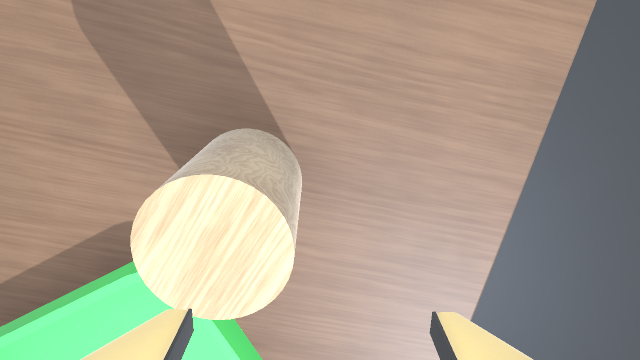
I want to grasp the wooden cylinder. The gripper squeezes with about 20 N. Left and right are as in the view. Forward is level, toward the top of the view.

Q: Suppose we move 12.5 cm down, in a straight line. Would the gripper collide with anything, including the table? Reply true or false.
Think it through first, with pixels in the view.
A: Path of the gripper's tip: [312, 320] to [314, 179]
Height above the table: 12.6 cm to 0.1 cm
After 4.2 cm, a finger hits the wooden cylinder at [225, 255].
Answer: true
